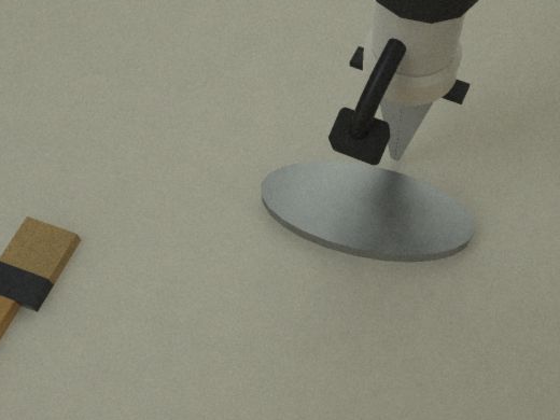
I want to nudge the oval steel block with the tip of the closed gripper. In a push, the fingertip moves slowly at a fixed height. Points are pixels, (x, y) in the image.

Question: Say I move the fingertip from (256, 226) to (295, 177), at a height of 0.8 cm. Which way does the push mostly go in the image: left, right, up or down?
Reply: up

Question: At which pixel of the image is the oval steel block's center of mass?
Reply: (365, 210)

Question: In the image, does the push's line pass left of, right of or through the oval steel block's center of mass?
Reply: Left of it

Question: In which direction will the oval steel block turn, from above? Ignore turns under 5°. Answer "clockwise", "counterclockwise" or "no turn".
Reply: clockwise
